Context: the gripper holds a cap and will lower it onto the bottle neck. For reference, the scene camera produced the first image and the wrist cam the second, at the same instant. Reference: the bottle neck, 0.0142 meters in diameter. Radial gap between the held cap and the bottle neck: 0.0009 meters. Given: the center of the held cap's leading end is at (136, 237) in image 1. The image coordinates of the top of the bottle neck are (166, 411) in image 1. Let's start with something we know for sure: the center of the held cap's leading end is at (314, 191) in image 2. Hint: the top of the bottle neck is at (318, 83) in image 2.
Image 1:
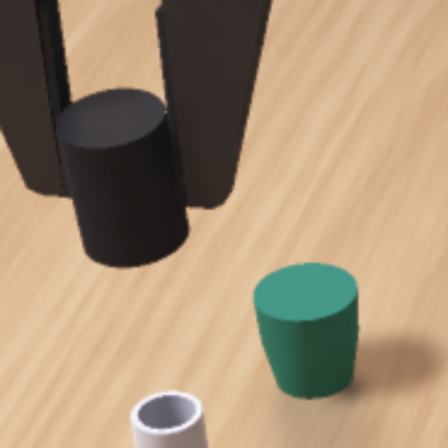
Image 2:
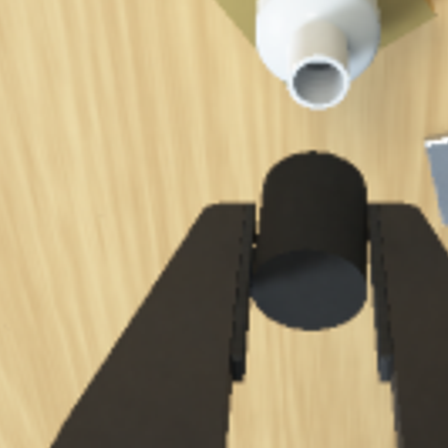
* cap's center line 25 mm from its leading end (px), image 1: (112, 127)
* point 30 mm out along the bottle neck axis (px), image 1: (148, 284)
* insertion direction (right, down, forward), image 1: [0.05, 0.84, 0.54]
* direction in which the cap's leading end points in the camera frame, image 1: [0.10, 0.82, 0.57]
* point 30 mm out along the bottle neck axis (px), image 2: (319, 159)
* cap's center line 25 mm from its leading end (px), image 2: (309, 283)
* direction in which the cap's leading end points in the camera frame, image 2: [0.04, -0.66, 0.75]
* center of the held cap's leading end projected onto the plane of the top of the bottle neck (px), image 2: (314, 83)
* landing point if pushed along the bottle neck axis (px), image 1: (162, 411)
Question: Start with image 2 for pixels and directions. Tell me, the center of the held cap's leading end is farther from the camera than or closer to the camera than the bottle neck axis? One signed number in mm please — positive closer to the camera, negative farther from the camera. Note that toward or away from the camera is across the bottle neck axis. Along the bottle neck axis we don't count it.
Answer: 0.0
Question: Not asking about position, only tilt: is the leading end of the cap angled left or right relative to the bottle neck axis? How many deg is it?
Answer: right, 2 degrees
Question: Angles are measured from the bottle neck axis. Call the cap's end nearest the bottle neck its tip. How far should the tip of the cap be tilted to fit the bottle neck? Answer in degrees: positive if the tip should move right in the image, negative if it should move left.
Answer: -2°
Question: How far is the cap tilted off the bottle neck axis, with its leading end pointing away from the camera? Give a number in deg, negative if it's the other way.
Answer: -3
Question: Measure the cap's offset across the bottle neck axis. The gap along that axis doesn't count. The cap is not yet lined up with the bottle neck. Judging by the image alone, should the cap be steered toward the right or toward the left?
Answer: Toward the right
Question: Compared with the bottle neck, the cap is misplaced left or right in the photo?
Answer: Left
